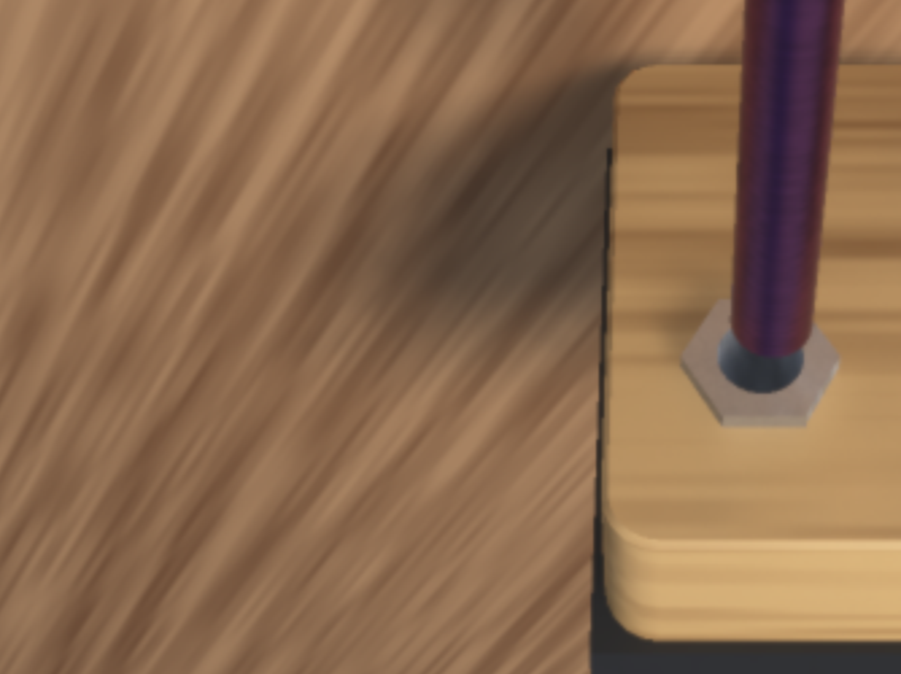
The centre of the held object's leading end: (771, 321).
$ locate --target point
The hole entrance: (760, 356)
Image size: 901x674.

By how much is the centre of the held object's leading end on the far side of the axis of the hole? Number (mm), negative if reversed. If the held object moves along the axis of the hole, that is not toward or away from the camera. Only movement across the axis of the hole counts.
-11.3

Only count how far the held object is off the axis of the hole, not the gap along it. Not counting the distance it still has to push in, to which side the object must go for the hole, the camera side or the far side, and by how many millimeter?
To the far side, 11.3 mm.

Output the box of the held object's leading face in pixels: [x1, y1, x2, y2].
[730, 286, 812, 357]

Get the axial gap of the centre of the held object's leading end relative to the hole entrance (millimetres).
22.9 mm

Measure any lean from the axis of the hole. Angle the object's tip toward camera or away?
toward

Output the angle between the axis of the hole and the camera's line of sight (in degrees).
36 deg

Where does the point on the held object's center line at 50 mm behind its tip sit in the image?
(791, 43)

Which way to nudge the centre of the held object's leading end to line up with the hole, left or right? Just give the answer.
left

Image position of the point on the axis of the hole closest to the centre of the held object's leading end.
(766, 247)

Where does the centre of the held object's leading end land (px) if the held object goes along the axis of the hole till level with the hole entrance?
(764, 429)

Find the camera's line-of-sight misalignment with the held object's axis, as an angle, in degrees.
34 deg

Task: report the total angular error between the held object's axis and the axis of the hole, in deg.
3 deg
